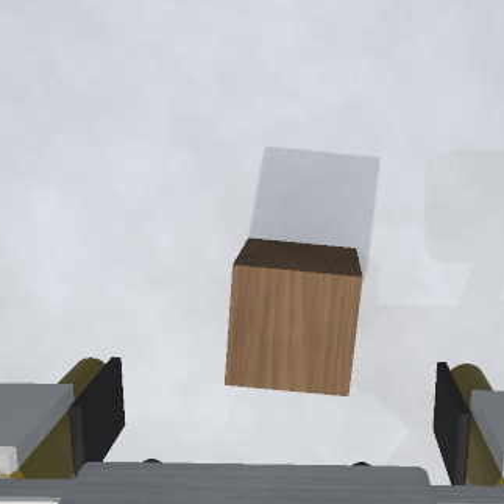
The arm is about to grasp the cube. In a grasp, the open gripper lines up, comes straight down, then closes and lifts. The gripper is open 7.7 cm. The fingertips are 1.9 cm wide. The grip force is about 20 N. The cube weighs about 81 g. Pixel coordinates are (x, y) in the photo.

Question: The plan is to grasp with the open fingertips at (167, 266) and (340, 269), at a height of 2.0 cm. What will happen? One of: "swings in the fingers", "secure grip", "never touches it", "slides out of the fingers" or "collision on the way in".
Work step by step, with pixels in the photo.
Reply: Way in: a finger hits the cube at (347, 310).
Answer: collision on the way in
